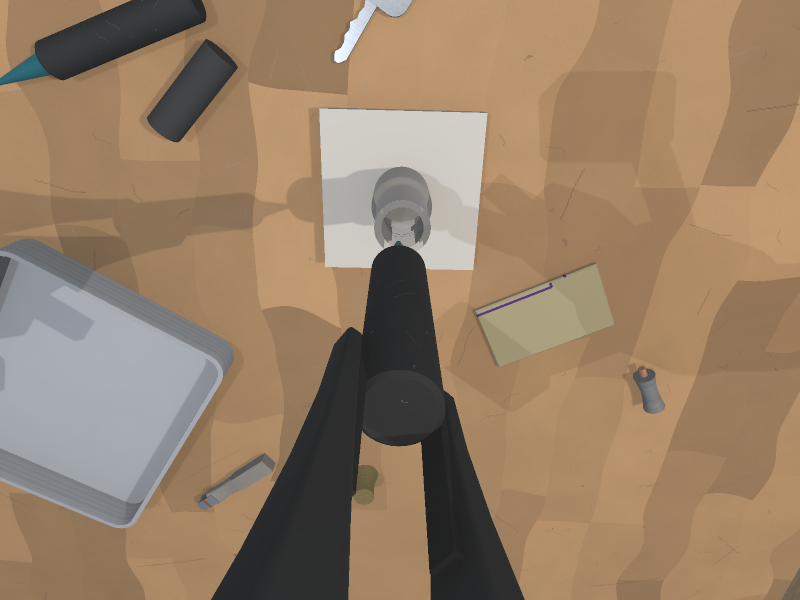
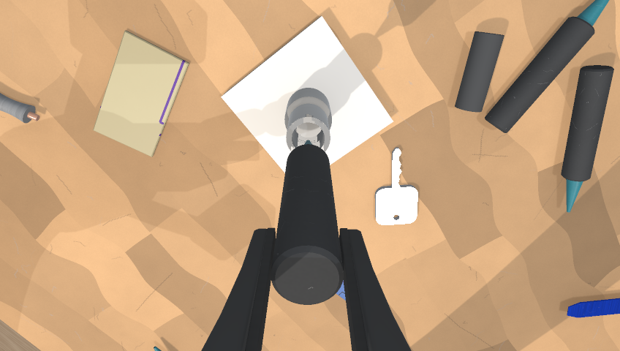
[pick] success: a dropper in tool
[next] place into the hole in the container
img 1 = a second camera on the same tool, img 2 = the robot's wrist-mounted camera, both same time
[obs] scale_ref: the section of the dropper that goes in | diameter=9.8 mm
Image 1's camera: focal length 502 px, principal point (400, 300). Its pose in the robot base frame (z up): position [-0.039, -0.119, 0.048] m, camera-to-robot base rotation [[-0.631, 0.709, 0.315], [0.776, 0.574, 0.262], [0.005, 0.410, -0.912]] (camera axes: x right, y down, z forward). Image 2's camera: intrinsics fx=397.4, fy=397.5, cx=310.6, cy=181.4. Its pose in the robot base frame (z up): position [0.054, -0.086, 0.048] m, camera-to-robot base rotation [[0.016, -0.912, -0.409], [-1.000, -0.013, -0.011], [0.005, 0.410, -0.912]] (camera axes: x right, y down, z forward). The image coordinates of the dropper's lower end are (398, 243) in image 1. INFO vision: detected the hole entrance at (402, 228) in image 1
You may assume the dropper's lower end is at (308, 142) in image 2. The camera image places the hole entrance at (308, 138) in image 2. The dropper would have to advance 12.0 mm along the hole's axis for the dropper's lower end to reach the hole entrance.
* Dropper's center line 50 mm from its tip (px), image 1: (398, 307)
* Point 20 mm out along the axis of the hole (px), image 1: (403, 245)
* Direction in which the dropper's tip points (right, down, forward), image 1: [0.00, -0.41, 0.91]
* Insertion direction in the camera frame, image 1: [0.00, -0.41, 0.91]
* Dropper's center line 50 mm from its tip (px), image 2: (307, 193)
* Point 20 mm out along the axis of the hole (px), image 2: (308, 153)
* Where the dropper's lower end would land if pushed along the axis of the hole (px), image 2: (308, 133)
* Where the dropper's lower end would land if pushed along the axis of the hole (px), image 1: (398, 233)
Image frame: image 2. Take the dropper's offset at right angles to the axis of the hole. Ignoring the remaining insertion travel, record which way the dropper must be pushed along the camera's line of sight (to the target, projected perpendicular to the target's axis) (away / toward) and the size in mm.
Away, 2.3 mm
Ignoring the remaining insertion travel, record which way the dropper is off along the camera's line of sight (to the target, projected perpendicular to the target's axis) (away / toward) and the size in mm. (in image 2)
Toward, 2.3 mm
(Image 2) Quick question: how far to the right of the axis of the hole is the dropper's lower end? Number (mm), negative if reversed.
0.0
